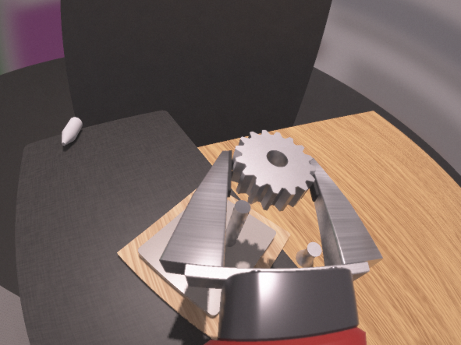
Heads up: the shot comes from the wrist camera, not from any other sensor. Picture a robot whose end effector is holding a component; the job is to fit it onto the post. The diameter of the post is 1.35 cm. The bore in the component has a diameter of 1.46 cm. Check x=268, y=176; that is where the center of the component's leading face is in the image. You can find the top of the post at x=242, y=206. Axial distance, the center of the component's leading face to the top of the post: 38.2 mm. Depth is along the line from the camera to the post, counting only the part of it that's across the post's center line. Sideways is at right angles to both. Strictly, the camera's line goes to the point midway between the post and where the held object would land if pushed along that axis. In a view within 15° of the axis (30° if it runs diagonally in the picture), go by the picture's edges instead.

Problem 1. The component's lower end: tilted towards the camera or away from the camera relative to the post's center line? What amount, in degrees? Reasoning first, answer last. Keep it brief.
Lower end at x=268, y=176
10 mm back along its center line: x=273, y=167
If it were straight, that would be at x=272, y=166
The difference has a component of 0.9 px towards the camera
At about 0.94 px/mm, that's 0.9 / 0.94 = 1.0 mm
Its rear end leans asin(1.0 / 10) = 6° that way, so its lower end points away from the camera
Answer: 6° away
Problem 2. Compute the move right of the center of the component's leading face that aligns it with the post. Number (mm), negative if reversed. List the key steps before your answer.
Lower end at x=268, y=176, post at x=242, y=206
Gap along the axis ≈ 38.2 mm
Pushed straight on, it lands at x=254, y=209
Its miss has a component of 11.6 px right
Scale that way ≈ 1.23 px/mm
Offset = 11.6 / 1.23 = 9.4 mm
Answer: -9.4
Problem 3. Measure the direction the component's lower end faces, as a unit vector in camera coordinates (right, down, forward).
[-0.12, 0.68, 0.72]
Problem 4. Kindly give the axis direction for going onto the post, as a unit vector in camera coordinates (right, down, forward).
[-0.13, 0.75, 0.65]
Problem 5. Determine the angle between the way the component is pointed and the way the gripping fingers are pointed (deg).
87
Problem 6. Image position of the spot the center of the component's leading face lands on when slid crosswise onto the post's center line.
x=255, y=173
